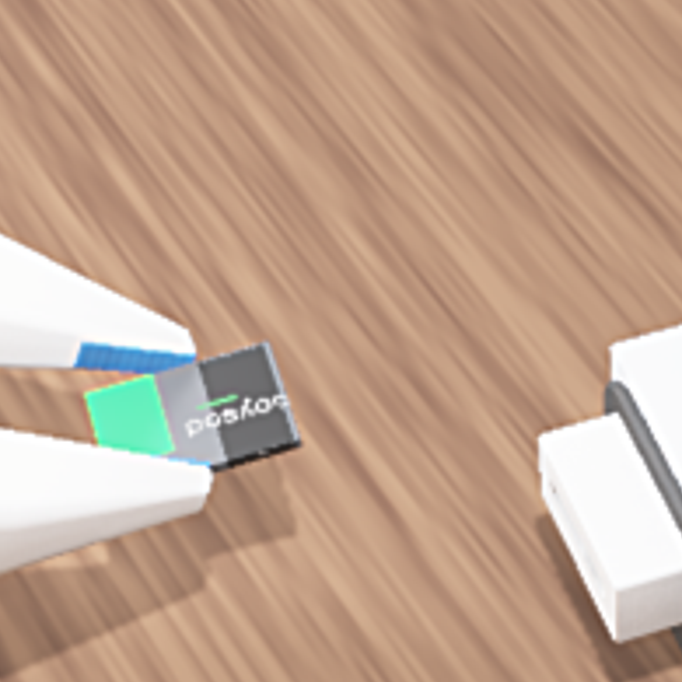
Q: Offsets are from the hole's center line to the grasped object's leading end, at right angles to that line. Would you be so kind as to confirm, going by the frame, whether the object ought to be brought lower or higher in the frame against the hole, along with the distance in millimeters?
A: Lower, 36.9 mm

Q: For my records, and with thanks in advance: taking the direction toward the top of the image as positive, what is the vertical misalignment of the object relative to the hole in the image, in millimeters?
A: +36.9 mm

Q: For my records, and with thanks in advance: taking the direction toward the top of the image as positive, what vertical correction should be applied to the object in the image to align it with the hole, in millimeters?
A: -36.9 mm

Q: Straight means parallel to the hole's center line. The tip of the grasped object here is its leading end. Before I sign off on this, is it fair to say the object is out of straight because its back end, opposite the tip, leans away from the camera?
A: Yes

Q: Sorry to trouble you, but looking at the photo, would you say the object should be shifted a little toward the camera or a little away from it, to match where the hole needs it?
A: toward

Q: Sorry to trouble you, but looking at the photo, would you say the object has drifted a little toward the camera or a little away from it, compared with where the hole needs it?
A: away
